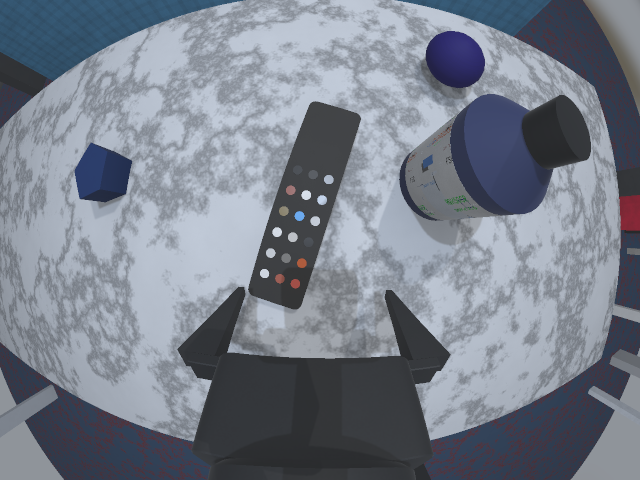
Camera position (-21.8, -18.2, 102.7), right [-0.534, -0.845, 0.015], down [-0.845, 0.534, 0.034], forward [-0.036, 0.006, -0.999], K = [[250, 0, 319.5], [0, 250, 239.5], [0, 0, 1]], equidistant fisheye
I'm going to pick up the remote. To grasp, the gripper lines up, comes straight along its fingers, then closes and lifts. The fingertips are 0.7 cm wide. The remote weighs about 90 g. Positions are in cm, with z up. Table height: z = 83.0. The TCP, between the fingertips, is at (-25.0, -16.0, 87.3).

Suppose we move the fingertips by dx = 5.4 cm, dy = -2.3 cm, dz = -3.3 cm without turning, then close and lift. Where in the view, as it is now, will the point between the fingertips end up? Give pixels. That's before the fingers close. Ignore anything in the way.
(303, 206)

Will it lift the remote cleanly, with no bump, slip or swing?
Yes.
